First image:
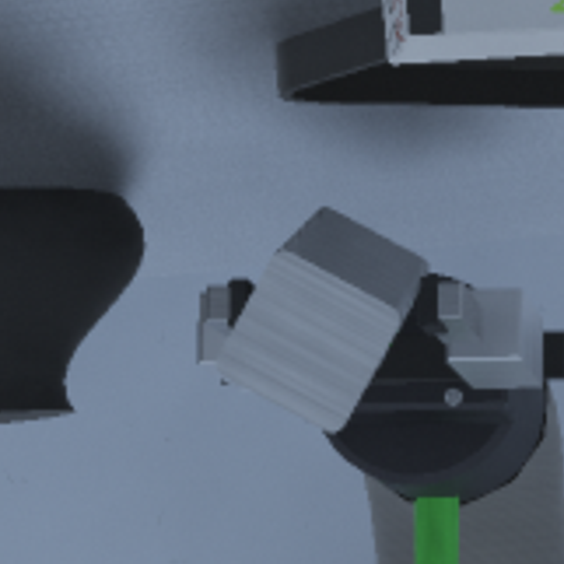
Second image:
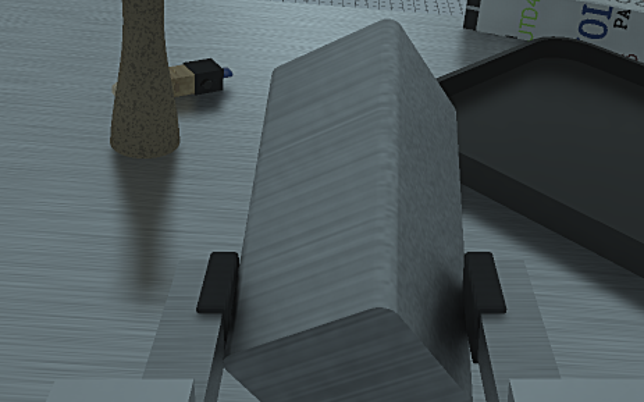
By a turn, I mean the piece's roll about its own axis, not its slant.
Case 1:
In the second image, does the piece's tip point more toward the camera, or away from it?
Away
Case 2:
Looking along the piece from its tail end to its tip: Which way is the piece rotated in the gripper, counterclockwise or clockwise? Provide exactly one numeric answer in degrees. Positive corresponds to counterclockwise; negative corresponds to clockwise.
30
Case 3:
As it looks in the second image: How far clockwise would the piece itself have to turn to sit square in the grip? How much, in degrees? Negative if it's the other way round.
30
